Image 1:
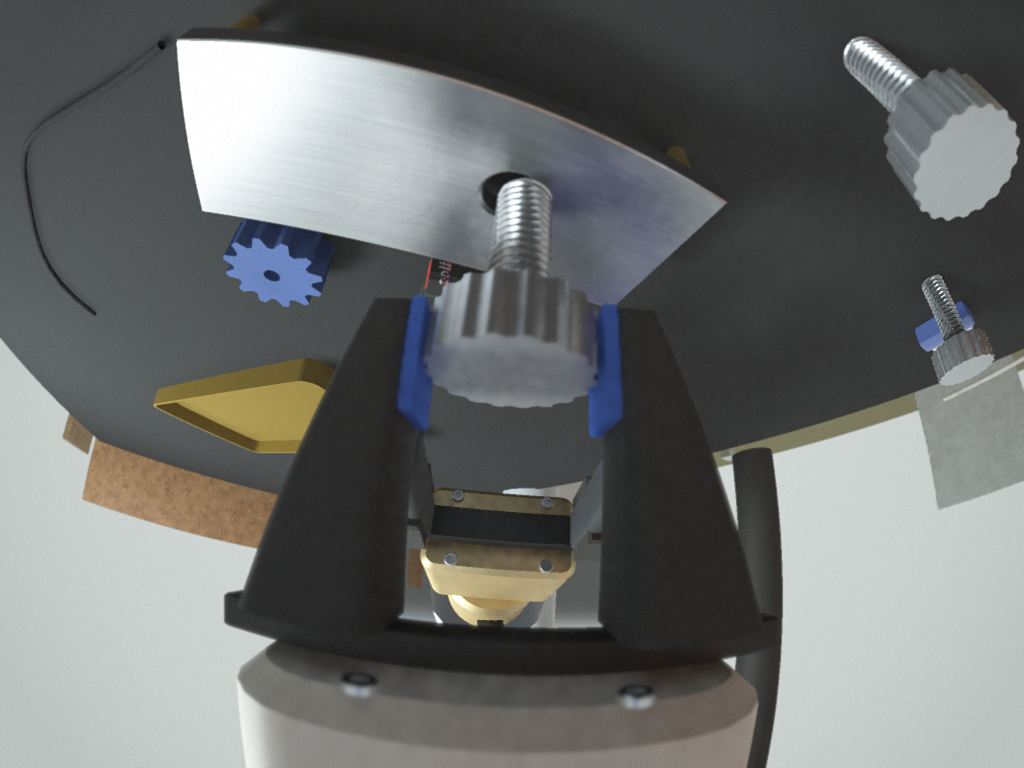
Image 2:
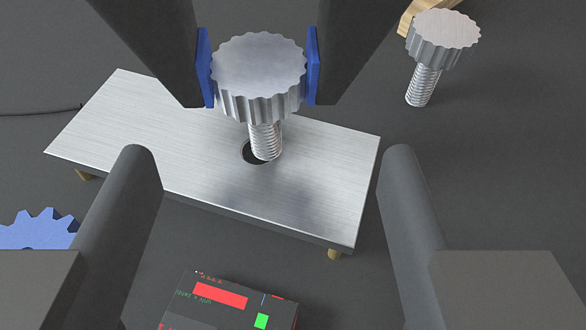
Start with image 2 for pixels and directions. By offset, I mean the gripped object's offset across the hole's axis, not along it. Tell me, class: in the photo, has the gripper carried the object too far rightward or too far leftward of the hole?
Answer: It has carried it too far rightward.

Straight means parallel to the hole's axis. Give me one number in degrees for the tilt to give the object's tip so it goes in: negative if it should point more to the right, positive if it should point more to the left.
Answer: +2°

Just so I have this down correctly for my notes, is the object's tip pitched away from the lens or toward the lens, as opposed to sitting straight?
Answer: Away

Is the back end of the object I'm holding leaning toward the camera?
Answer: Yes.

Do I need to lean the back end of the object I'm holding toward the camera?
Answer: No.
